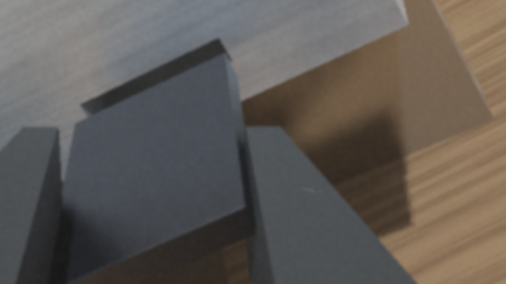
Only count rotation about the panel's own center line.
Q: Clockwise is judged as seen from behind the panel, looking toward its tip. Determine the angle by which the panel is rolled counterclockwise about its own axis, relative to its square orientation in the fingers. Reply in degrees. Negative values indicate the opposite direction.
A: +28
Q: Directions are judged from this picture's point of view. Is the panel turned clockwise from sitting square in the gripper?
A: no
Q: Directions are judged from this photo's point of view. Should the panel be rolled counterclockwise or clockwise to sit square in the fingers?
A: clockwise
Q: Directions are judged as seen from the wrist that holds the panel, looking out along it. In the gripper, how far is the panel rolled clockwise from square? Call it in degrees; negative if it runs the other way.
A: -28
